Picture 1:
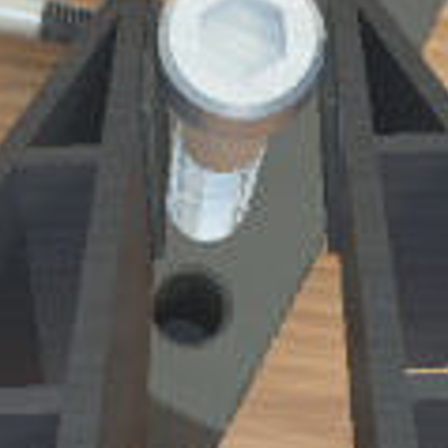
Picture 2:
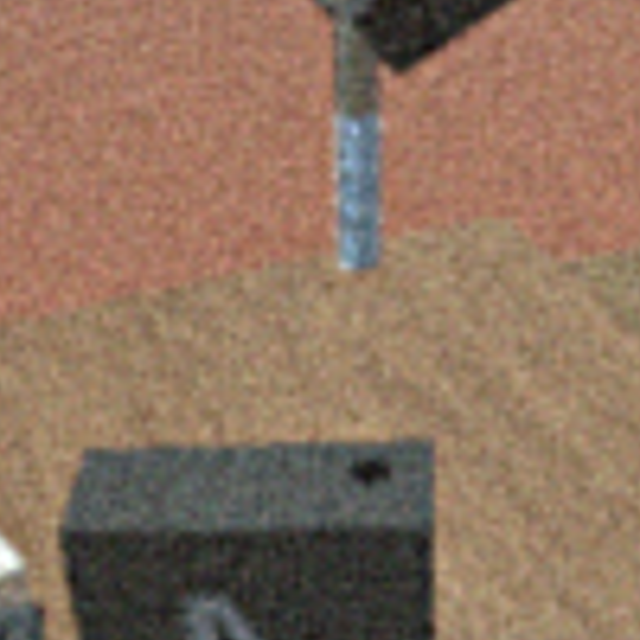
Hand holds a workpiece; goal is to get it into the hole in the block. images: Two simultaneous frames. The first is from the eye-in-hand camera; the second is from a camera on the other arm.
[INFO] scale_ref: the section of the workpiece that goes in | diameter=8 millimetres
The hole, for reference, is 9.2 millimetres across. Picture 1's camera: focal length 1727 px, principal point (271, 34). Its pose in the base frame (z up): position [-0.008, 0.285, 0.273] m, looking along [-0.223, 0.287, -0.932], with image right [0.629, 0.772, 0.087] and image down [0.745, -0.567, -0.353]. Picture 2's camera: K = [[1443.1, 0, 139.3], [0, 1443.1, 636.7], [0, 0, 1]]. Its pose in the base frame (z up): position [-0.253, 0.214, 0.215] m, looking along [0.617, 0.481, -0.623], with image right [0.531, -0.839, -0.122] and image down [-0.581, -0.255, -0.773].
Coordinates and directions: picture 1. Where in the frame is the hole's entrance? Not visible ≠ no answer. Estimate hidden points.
(188, 306)

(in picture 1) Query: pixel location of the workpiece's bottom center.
(206, 204)

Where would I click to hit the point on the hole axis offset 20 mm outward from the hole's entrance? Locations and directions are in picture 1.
(196, 270)

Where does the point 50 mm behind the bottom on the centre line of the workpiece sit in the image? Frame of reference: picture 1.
(241, 39)

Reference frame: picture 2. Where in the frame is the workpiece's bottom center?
(359, 262)

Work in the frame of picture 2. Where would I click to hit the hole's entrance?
(372, 469)

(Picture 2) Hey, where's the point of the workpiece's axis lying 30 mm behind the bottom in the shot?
(357, 88)

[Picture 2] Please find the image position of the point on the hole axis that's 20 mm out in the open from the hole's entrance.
(369, 377)

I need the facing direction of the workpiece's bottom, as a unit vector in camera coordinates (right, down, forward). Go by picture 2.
[0.11, 0.78, 0.62]

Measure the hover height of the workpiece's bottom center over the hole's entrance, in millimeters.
43 mm

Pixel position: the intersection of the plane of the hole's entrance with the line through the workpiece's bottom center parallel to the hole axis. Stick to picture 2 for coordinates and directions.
(365, 471)

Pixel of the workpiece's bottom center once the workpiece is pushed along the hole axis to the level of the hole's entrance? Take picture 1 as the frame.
(188, 295)
